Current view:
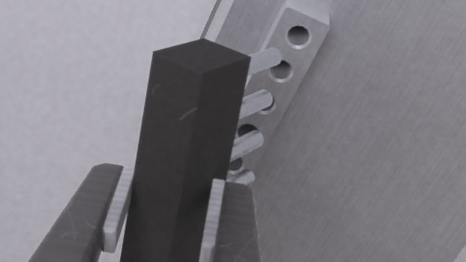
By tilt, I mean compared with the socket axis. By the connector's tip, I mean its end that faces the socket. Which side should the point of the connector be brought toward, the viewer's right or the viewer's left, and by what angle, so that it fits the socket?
The viewer's left, 29°

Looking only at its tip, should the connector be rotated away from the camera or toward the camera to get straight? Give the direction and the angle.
Toward the camera, 10°

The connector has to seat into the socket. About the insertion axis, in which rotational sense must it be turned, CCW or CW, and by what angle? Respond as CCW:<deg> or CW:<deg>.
CW:15
